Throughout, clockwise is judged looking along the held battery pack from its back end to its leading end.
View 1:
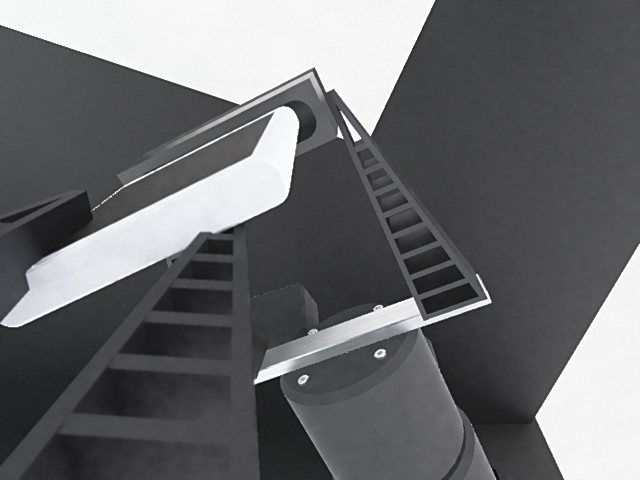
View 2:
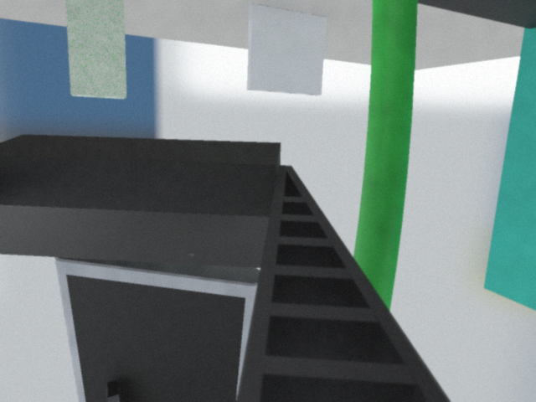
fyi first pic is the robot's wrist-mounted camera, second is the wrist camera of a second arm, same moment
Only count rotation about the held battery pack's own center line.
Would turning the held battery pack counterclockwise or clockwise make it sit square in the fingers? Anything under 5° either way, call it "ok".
Clockwise
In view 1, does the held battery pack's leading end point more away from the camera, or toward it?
Away
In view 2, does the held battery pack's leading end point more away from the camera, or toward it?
Toward
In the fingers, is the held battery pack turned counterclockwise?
Yes
